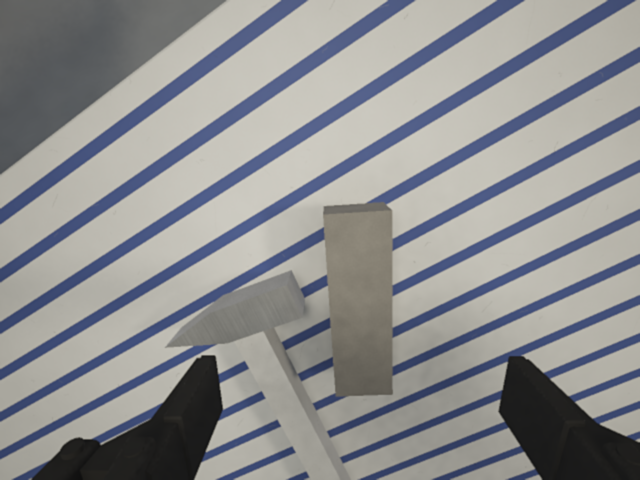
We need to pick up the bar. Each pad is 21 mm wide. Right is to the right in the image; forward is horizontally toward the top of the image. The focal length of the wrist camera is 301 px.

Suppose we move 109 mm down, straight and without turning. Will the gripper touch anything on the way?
Yes

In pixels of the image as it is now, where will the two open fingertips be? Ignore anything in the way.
(273, 268) and (416, 267)
